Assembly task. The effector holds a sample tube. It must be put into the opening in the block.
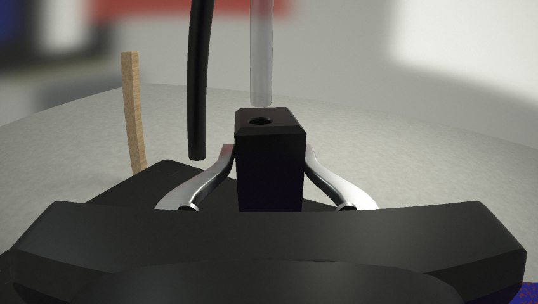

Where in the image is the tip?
x=260, y=104

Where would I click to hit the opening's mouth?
x=260, y=120

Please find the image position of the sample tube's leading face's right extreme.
x=270, y=104

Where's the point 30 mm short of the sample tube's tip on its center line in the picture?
x=261, y=25

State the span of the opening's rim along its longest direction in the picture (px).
23 px

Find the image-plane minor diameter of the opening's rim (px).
7 px

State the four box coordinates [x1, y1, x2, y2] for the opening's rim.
[248, 117, 271, 124]

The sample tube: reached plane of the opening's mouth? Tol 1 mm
No

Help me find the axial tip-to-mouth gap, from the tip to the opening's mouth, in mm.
6.1 mm

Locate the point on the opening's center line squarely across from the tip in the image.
x=260, y=105

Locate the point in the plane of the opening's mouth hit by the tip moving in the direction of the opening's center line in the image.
x=261, y=119

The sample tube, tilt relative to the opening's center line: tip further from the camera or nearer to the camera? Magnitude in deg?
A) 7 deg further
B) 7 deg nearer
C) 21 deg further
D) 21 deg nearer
A

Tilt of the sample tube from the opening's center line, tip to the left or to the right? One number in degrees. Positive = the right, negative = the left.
-1

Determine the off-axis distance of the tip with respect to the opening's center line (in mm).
1.9 mm
